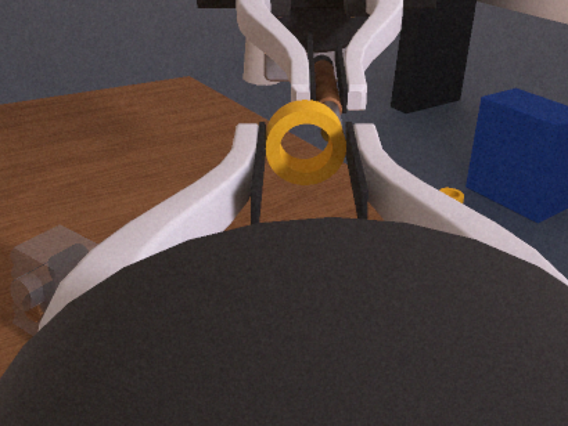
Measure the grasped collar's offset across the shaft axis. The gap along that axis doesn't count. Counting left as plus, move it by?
-7.9 mm
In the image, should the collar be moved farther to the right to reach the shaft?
Yes
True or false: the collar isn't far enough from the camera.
True
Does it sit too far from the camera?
No.
